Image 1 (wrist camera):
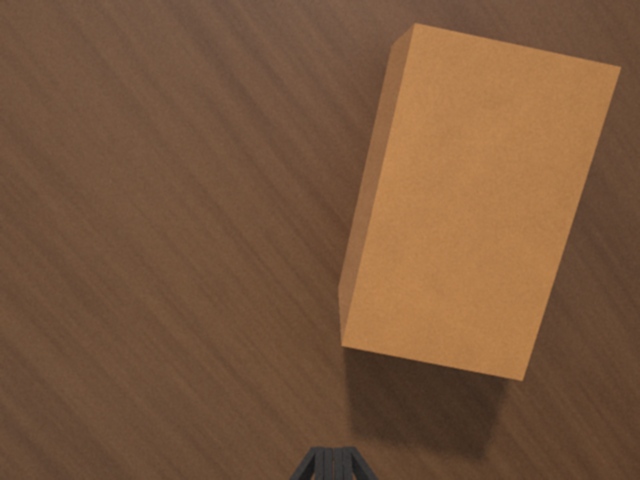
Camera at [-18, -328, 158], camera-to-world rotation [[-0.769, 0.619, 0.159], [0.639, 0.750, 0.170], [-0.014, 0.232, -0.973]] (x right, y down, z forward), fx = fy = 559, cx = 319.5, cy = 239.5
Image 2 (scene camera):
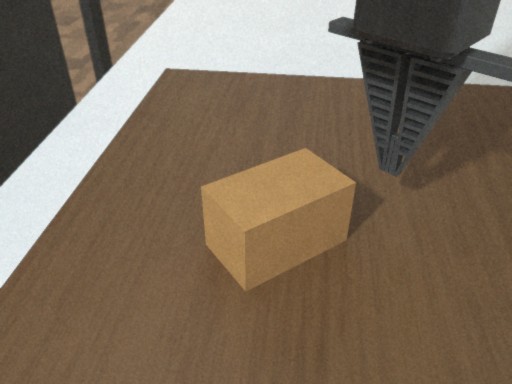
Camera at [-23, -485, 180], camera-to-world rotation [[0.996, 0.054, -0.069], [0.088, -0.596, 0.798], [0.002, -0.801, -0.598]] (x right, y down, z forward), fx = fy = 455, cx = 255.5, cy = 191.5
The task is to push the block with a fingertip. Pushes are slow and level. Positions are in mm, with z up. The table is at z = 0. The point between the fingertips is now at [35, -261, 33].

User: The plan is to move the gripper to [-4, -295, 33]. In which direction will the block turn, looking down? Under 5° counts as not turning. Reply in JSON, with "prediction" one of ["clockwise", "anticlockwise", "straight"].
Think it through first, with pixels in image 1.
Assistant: The push goes from [333, 453] to [371, 257].
In image 1, it goes mostly up.
The center of mass is at [451, 199]. Projected to the push's height, it's at [463, 208].
The push's line passes left of the center of mass.
Pushing up, left of the center of mass, turns it clockwise.
Answer: {"prediction": "clockwise"}

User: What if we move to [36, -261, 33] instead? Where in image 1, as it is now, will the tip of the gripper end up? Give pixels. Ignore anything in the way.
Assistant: [331, 455]

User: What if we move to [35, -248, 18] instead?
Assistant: [361, 453]
